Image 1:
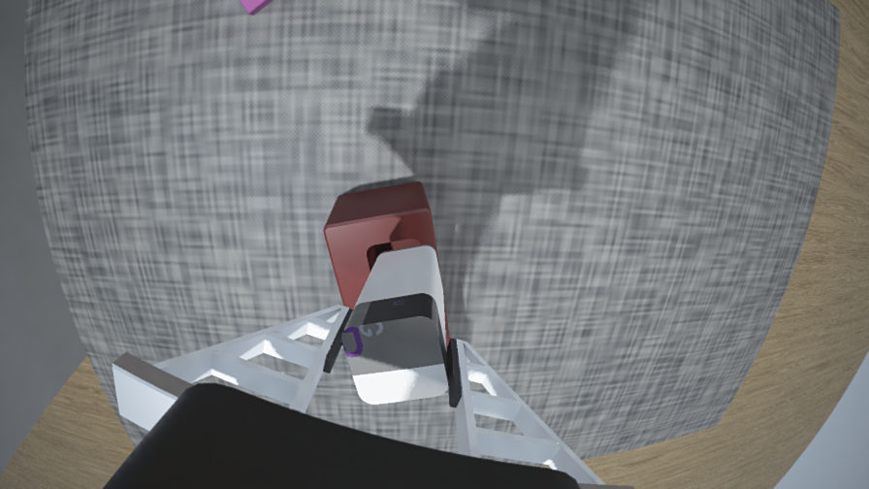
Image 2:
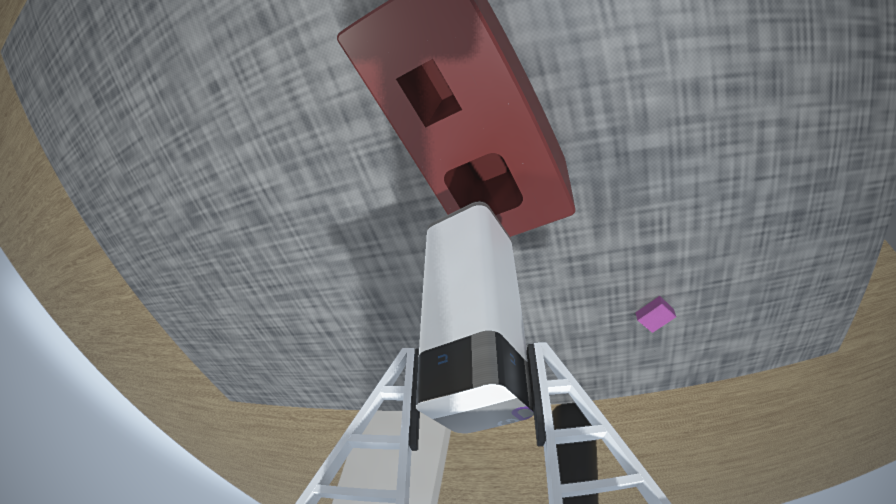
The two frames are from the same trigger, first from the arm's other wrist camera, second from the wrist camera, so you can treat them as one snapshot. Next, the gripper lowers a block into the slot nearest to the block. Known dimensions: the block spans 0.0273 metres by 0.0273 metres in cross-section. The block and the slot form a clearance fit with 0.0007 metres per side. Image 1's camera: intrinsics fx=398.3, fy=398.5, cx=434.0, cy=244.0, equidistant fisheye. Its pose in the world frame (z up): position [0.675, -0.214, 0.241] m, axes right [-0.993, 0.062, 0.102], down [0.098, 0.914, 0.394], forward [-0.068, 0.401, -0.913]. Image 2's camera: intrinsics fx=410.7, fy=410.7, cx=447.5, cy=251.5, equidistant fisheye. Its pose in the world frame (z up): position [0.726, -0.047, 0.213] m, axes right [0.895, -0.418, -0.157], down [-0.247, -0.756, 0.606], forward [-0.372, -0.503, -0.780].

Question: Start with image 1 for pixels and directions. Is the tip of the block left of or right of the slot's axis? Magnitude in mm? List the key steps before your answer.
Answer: Leading end at (410, 276), slot at (397, 266)
Gap along the axis ≈ 23.9 mm
Pushed straight in, it lands at (408, 254)
Its miss has a component of 11.9 px right
Scale that way ≈ 1.93 px/mm
Offset = 11.9 / 1.93 = 6.2 mm
Final answer: Right, 6.2 mm
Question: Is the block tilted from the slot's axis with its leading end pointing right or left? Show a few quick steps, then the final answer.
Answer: Leading end at (410, 276)
50 mm back along its center line: (402, 324)
If it were straight, that would be at (417, 342)
The difference has a component of 13.9 px left
At about 2.88 px/mm, that's 13.9 / 2.88 = 4.8 mm
Its tail end leans asin(4.8 / 50) = 6° that way, so its leading end points right
Final answer: Right
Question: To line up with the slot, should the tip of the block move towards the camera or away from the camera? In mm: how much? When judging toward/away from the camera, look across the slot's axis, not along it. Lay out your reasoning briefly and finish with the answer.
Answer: Image 1: leading end at (410, 276), slot at (397, 266)
Image 2: leading end at (469, 235), slot at (483, 189)
Let g be the gap along the axis, d the offset away from image 1's camera, and s the offset to the right in image 1
s ≈ 6.2 mm
In image 1 it looks 4.5 mm out along the axis: 0.45 g + 0.89 d - 0.03 s = 4.5
In image 2 it looks 19.3 mm out along the axis: 0.49 g - 0.76 d + 0.43 s = 19.3
Solving: g = 23.6 mm, d = -6.7 mm
Final answer: Away, 6.7 mm
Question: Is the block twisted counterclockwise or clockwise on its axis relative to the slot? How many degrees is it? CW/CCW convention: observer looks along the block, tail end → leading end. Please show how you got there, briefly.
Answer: Across its leading end, its midline runs from (381, 281) to (439, 271)
Matched to the slot, that would run from (381, 280) to (439, 272)
So it's rolled about 2° counterclockwise
Final answer: Counterclockwise, 2°
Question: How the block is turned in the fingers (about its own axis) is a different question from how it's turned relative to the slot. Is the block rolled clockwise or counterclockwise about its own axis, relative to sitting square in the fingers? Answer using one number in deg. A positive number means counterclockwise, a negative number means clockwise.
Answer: 28
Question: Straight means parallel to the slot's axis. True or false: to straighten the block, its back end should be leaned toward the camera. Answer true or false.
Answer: false
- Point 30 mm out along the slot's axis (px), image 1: (398, 296)
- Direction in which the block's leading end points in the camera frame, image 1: [0.00, -0.26, 0.97]
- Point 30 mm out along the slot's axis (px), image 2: (476, 227)
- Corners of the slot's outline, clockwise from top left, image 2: (439, 174), (498, 149), (526, 203), (469, 224)
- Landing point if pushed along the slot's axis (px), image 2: (475, 205)
